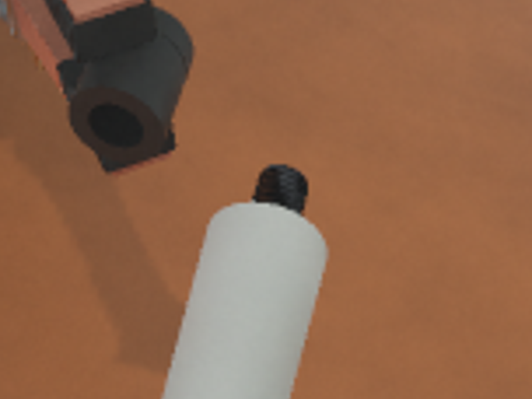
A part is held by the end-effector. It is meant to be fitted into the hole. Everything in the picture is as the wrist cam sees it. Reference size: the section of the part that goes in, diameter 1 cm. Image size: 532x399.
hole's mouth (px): [116, 126]
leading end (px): [283, 182]
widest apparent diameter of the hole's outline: 59 px
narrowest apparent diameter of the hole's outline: 39 px
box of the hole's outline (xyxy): [88, 103, 143, 147]
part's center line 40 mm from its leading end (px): [238, 352]
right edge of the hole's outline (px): [143, 136]
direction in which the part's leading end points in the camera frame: [0.19, -0.86, 0.48]

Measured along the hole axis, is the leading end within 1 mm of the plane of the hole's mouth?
yes
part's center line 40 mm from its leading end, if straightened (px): [238, 352]
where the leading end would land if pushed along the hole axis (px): [284, 179]

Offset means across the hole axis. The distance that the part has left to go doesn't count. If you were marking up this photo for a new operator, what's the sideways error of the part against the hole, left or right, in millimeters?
Right, 32.7 mm

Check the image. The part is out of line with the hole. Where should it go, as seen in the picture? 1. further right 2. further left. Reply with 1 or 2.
2
